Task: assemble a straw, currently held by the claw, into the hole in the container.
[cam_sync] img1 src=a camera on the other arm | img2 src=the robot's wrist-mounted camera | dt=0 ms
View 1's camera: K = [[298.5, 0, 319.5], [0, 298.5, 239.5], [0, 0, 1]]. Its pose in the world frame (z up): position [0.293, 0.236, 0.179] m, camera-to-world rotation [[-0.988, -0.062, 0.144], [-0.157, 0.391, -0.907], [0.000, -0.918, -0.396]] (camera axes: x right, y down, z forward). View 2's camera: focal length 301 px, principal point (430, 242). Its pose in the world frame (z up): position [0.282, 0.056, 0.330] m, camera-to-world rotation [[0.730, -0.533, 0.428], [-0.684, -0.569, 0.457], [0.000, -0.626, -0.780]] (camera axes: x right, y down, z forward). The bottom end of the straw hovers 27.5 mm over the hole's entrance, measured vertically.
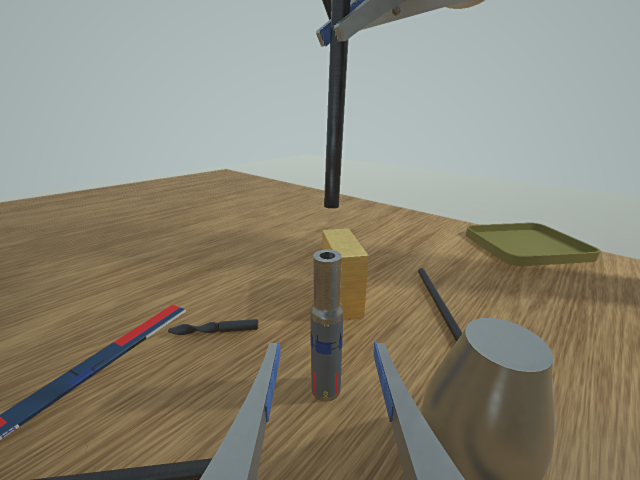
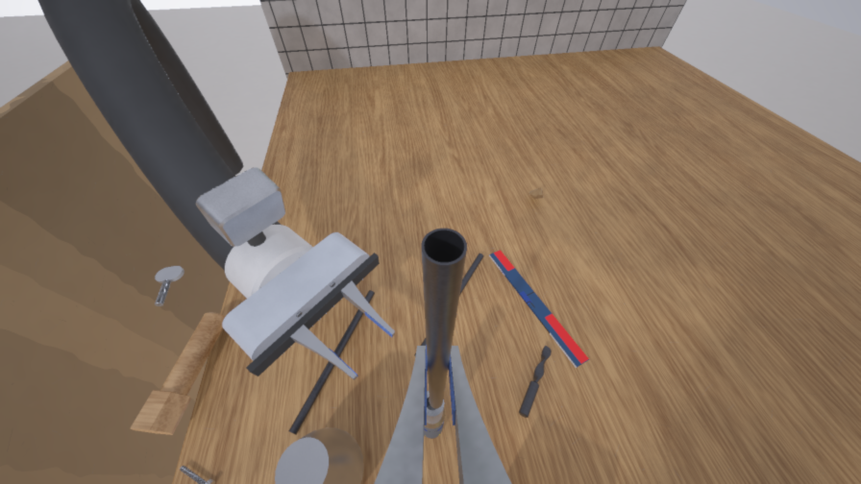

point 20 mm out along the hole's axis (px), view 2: (432, 396)
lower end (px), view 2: (436, 400)
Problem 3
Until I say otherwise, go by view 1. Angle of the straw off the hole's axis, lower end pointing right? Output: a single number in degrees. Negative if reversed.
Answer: -2
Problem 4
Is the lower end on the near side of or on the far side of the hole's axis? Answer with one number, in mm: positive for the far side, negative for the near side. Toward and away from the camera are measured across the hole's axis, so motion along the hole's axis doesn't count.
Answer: +4.2
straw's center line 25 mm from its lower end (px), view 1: (333, 158)
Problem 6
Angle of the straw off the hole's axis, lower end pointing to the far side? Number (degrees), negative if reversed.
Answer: -1
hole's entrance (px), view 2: (432, 402)
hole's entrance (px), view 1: (327, 255)
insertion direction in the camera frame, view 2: [0.00, 0.63, 0.78]
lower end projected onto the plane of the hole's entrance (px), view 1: (330, 252)
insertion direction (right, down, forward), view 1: [0.00, 0.92, 0.40]
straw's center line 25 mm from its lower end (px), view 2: (436, 392)
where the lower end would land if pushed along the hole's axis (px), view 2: (435, 409)
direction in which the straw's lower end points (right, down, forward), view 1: [-0.03, 0.92, 0.38]
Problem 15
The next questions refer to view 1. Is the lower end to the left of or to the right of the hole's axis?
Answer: right
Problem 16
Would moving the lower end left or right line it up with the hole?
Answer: left
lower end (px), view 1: (331, 206)
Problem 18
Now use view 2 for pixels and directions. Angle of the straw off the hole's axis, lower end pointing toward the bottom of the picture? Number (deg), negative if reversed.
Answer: -2
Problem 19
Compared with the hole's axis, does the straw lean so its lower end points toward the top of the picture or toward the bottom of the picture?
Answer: up
